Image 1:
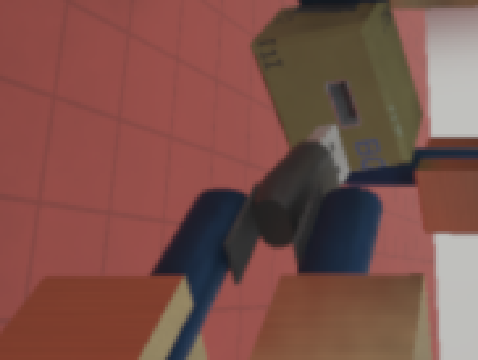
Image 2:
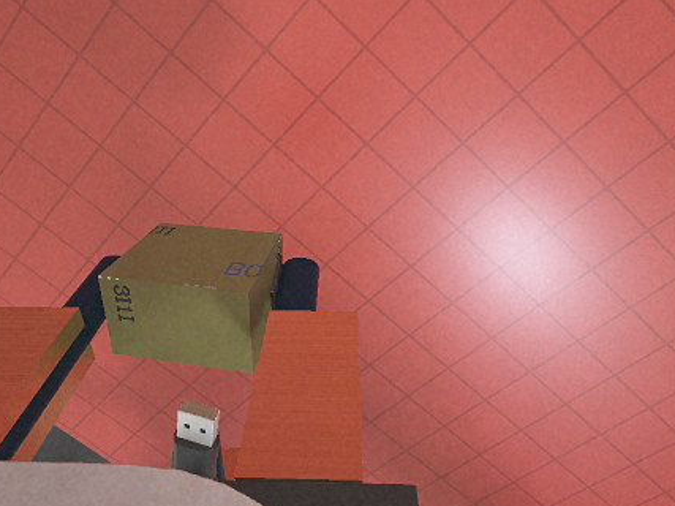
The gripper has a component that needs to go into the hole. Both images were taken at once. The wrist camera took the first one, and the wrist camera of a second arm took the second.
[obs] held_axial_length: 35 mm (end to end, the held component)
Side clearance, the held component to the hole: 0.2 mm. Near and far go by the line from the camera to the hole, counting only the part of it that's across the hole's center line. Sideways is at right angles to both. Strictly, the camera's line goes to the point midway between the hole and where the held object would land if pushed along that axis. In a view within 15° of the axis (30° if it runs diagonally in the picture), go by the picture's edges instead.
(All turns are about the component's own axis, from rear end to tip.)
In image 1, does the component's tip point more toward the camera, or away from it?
Away

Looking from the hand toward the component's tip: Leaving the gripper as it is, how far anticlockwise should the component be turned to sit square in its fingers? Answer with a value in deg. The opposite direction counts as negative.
-11.5

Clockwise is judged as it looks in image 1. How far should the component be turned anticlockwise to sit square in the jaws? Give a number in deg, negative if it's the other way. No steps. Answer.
-11.5
